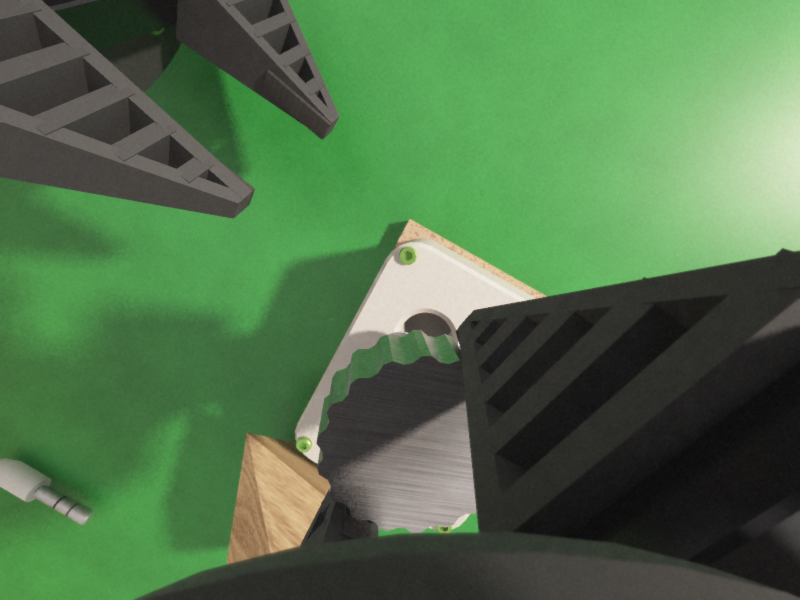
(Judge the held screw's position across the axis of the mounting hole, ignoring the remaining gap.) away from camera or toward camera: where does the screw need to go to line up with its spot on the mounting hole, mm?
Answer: toward camera, 4.8 mm
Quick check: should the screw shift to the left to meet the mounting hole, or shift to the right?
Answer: It should shift to the right.
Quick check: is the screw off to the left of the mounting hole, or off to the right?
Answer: It's off to the left.
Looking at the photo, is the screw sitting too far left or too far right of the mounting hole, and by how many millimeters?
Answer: Too far left, 6.0 mm
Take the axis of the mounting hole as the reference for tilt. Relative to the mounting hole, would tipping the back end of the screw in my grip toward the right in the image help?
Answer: No
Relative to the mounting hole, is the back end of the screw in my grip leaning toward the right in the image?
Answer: Yes
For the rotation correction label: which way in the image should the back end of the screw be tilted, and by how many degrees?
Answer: Left, 14°
